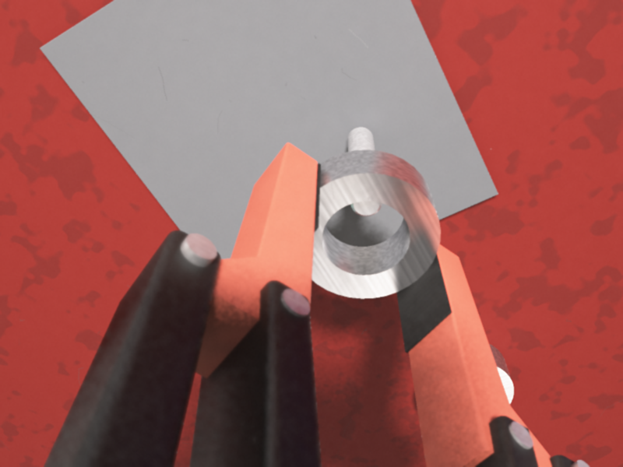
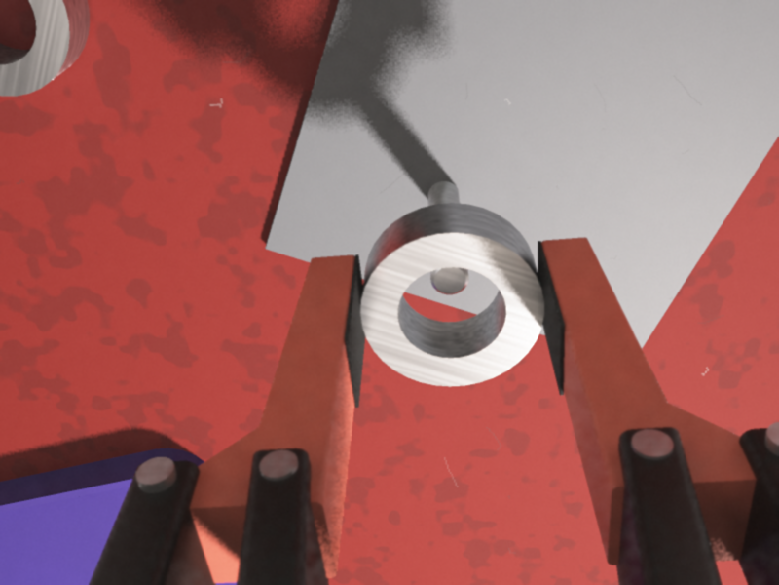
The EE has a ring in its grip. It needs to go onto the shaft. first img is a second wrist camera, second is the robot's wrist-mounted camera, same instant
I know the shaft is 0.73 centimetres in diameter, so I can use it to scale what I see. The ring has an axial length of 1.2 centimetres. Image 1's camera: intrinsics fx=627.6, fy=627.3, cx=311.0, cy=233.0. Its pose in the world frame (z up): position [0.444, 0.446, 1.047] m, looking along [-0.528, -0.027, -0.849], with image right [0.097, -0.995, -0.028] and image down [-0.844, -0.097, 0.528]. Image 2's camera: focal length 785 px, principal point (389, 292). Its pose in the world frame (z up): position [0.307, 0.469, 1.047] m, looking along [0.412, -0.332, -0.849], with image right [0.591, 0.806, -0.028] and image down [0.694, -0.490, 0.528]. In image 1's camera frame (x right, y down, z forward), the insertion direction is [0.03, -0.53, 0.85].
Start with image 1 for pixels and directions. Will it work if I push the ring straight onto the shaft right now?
Yes. It's lined up and straight, so guide it straight on.
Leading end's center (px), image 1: (363, 212)
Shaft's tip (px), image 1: (366, 204)
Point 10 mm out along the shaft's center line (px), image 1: (368, 226)
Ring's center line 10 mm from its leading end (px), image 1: (365, 235)
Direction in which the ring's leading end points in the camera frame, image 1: [0.02, -0.53, 0.85]
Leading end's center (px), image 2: (449, 279)
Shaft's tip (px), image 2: (449, 280)
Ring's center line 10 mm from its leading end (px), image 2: (451, 309)
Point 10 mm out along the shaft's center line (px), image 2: (451, 309)
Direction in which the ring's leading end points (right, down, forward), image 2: [0.03, -0.53, 0.85]
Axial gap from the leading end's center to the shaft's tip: 2.1 mm
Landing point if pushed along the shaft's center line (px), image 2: (449, 274)
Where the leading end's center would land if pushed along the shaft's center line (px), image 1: (362, 208)
